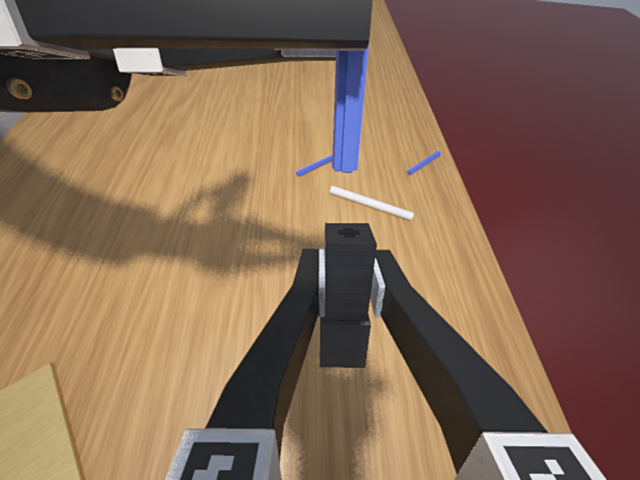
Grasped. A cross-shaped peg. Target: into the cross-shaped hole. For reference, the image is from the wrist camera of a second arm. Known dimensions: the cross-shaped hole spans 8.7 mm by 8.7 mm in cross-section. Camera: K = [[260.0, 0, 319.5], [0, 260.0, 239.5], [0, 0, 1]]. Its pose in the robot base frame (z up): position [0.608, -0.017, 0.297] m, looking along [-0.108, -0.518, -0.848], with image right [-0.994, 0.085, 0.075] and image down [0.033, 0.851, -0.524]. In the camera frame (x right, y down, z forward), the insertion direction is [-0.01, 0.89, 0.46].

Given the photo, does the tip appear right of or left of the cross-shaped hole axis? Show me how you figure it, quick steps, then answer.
Tip at (344, 169), cross-shaped hole at (348, 232)
Gap along the axis ≈ 25.1 mm
Pushed straight in, it lands at (341, 232)
Its miss has a component of 7.7 px left
Scale that way ≈ 2.48 px/mm
Offset = 7.7 / 2.48 = 3.1 mm
Answer: left
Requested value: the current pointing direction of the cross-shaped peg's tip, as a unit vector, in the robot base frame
[-0.02, 0.43, -0.90]
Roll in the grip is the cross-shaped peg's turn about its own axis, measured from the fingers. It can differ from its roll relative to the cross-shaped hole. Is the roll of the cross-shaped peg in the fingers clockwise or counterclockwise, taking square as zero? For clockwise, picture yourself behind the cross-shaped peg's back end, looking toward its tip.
counterclockwise
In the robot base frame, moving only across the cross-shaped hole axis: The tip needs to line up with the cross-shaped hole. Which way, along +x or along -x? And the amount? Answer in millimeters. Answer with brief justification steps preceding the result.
Move right ≈ 3.1 mm, along [-0.98, 0.18, 0.12]
Move farther from the camera ≈ 0.3 mm, along [-0.22, -0.84, -0.50]
x: 3.1 × -0.98 + 0.3 × -0.22 = -3.1 mm
Answer: 3.1 mm -x
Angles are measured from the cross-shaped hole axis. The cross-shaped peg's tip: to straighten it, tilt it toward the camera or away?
Toward, by 5°.
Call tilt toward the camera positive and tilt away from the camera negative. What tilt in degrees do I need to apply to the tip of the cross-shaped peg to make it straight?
+5°
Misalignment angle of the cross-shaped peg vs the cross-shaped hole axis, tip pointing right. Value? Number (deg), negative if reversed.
-1
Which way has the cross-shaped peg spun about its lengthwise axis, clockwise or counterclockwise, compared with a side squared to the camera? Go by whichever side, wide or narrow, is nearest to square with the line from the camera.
counterclockwise
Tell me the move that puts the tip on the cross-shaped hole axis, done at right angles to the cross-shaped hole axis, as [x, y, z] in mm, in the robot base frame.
[-3.1, 0.3, 0.2]
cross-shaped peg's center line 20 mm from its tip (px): (348, 107)
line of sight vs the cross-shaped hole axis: 64°
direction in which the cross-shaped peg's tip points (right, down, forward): [-0.01, 0.84, 0.54]
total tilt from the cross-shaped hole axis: 5°
